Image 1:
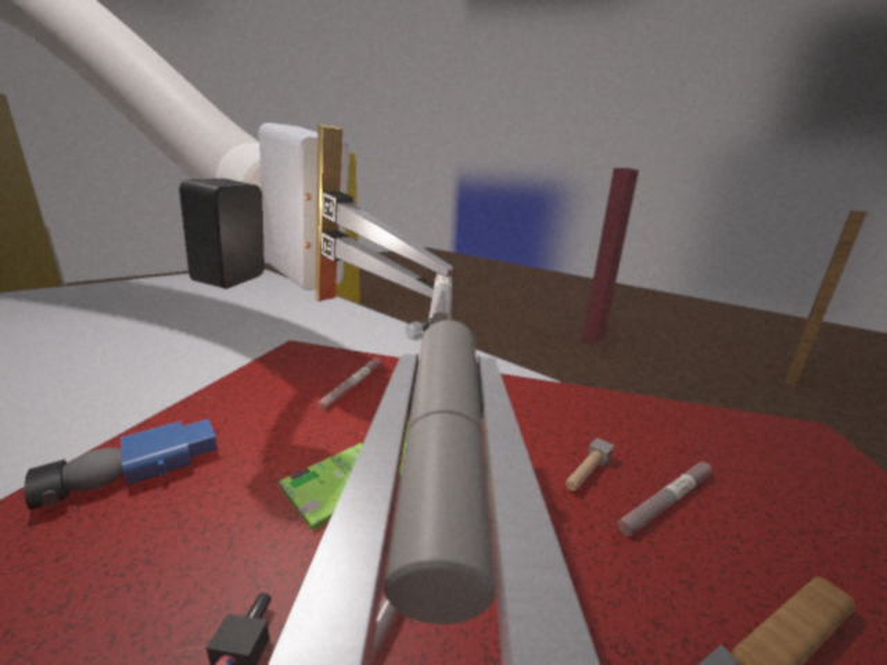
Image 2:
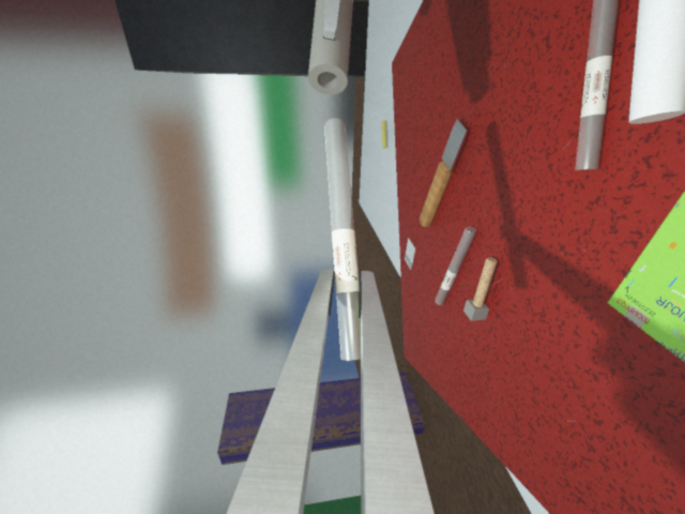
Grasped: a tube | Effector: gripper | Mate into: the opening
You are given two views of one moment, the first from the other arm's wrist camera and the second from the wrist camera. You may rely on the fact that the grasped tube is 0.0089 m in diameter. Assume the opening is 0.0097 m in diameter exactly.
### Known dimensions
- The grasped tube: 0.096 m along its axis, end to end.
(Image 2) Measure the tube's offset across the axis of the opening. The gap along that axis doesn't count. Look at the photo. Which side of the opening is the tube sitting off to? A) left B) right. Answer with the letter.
B

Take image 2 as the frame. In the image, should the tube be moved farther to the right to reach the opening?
No

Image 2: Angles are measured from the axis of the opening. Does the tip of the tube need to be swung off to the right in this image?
Yes.

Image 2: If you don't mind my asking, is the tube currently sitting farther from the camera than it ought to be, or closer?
closer

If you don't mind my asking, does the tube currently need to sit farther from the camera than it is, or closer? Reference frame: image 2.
farther

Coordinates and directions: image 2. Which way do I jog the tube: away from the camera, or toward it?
away
